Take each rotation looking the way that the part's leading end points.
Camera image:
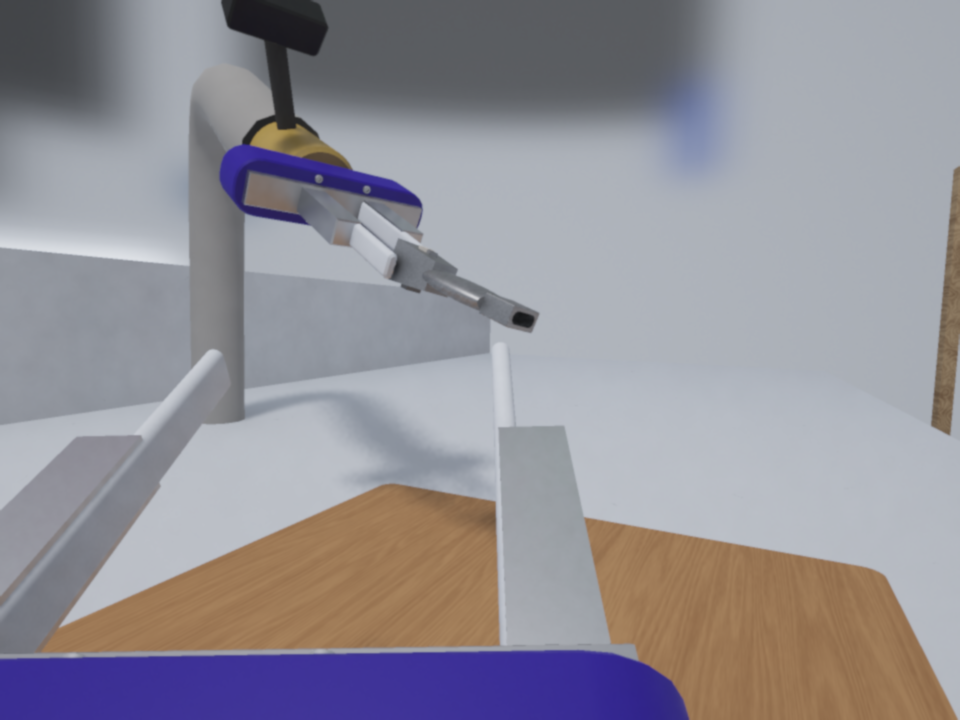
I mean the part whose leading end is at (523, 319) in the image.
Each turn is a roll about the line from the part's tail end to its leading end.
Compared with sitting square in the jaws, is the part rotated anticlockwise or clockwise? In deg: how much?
9 degrees anticlockwise
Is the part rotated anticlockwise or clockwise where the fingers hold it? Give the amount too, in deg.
9 degrees anticlockwise
